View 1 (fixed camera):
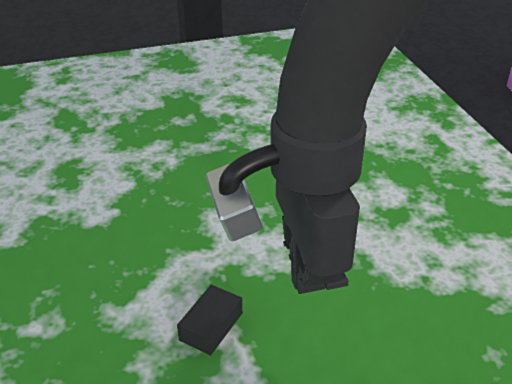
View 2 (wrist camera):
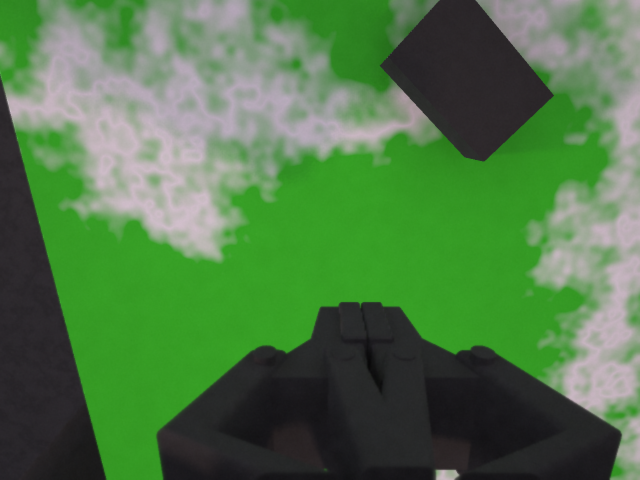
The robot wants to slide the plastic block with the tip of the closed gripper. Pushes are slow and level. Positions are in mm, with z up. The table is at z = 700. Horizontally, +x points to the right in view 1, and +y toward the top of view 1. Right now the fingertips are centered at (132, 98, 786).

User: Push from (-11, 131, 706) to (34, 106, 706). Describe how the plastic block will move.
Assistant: It slides, and turns counterclockwise by about 40° (seen from above).
